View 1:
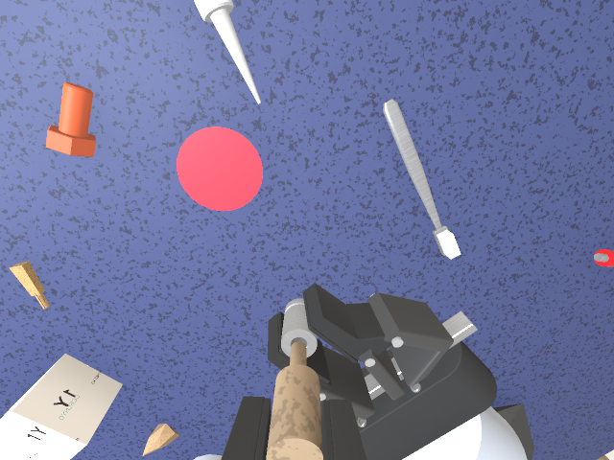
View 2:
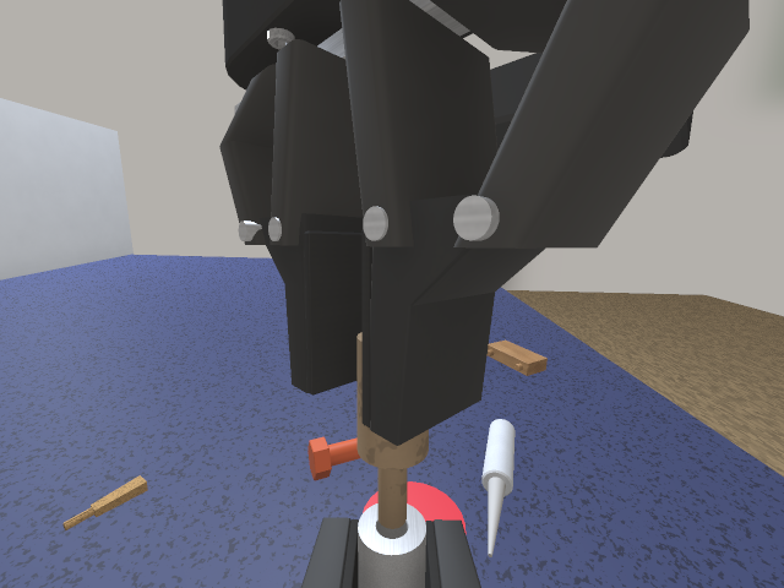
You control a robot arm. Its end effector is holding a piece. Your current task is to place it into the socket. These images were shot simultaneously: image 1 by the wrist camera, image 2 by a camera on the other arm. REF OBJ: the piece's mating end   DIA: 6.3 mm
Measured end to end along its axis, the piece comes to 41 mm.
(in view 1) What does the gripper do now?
It's lined up and straight, so guide it straight in.
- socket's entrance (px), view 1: (298, 344)
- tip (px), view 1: (298, 347)
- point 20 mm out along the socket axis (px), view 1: (297, 386)
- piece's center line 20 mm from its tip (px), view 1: (297, 390)
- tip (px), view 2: (392, 517)
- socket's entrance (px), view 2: (392, 525)
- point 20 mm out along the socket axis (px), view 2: (392, 439)
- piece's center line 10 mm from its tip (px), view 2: (392, 475)
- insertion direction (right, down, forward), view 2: [-0.01, 0.99, 0.12]
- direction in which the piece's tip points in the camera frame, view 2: [-0.01, 0.99, 0.12]
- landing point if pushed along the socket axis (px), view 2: (392, 525)
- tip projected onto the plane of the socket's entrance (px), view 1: (298, 344)
